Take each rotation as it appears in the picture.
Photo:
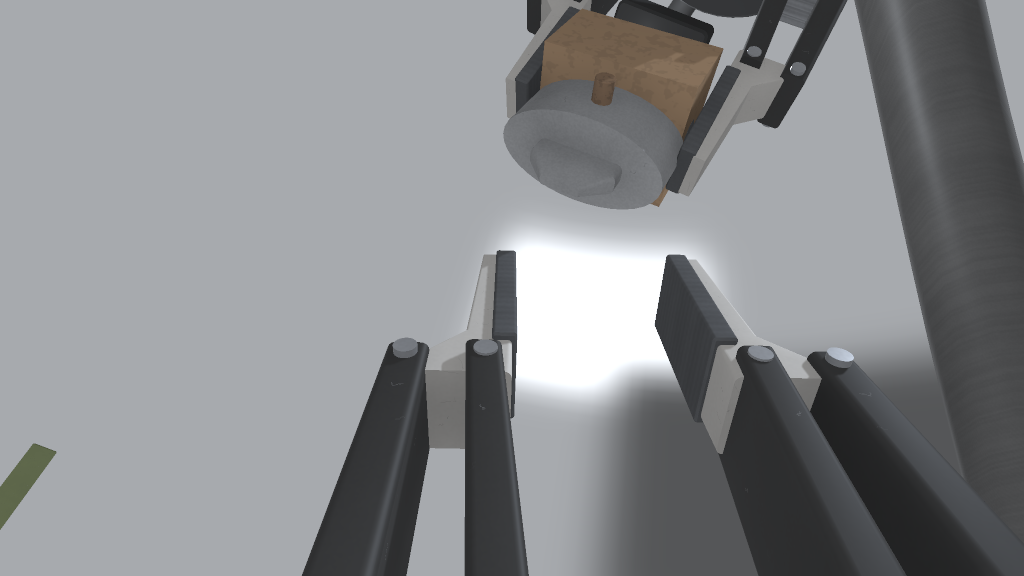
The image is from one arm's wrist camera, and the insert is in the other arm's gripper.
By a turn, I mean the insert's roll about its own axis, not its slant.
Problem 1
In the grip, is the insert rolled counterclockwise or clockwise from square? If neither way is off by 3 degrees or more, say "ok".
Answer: Counterclockwise
